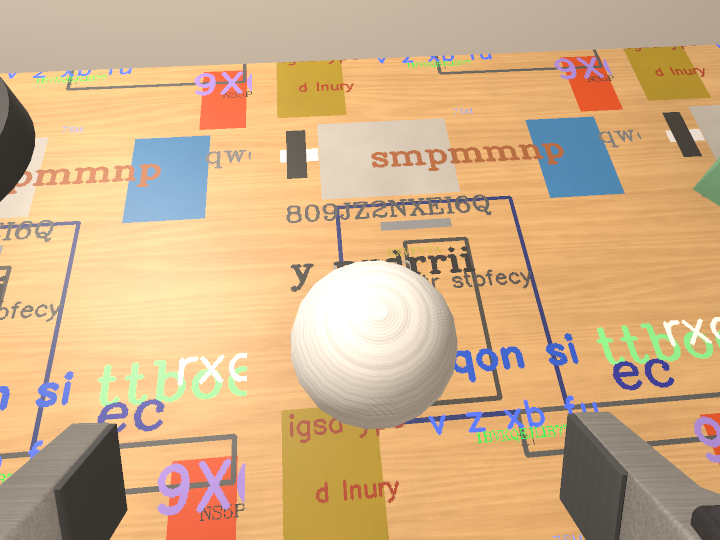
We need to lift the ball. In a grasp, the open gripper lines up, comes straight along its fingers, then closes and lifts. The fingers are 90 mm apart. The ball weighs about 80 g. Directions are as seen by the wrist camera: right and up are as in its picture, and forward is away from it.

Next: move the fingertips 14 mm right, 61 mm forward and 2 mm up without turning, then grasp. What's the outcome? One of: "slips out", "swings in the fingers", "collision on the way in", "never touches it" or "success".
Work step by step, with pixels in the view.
Open fingertips: (257, 386) and (530, 380)
Their height above the table: 52 mm
Way in: clear.
The fingers overlap it by 2 mm from their tips.
They meet a corner or a slope.
That's too steep for friction to hold.
Answer: slips out

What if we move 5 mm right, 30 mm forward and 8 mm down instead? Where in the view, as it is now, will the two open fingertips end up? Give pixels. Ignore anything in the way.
(195, 453) and (534, 445)

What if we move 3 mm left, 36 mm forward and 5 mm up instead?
(176, 397) and (499, 390)

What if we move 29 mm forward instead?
(176, 422) and (518, 415)

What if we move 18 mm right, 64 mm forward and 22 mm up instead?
(271, 323) and (538, 319)
